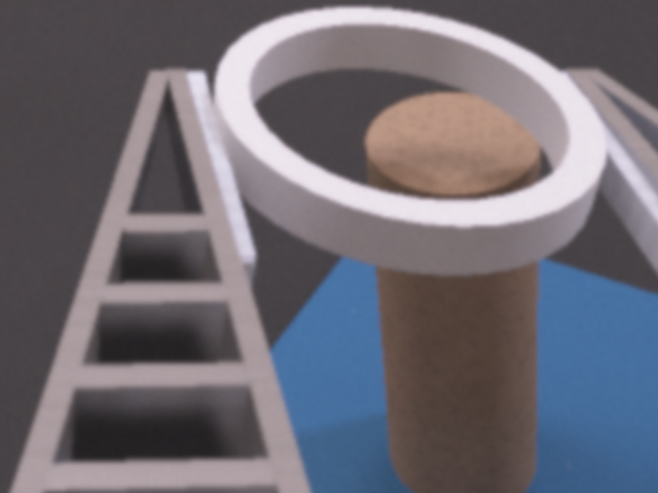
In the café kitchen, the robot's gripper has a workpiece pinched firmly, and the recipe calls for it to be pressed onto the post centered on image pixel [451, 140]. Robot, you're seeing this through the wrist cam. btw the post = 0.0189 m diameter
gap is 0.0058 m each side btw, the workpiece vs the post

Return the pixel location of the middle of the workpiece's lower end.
(395, 150)
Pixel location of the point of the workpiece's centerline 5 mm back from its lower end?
(404, 109)
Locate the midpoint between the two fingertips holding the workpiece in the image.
(374, 86)
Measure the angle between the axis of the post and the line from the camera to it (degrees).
52 deg
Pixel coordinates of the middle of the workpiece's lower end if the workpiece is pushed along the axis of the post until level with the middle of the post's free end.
(401, 240)
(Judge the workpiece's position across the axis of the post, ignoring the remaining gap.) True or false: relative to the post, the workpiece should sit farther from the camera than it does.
True
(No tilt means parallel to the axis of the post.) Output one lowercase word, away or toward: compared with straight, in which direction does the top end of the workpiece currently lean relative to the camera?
away
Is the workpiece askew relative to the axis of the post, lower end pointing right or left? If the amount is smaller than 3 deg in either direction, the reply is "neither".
Left
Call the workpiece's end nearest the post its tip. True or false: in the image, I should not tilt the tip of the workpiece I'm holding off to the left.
True
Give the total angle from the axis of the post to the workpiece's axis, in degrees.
12 deg
